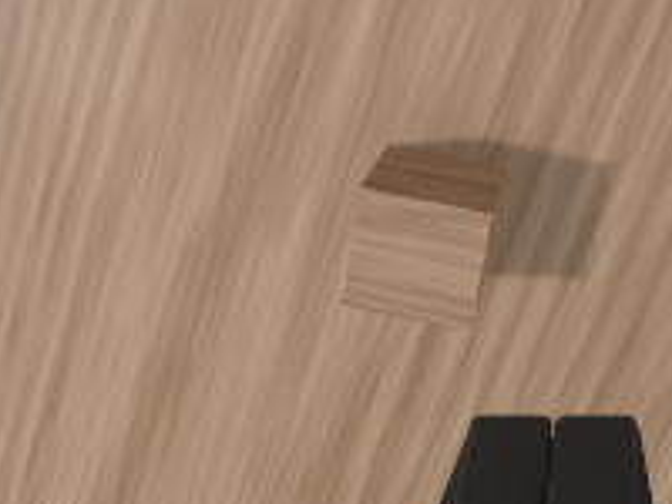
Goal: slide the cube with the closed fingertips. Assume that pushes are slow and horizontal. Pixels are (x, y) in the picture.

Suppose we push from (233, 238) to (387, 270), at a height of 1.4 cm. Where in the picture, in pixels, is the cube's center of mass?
(427, 234)

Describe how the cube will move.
It slides, and turns counterclockwise by about 30° (seen from above).
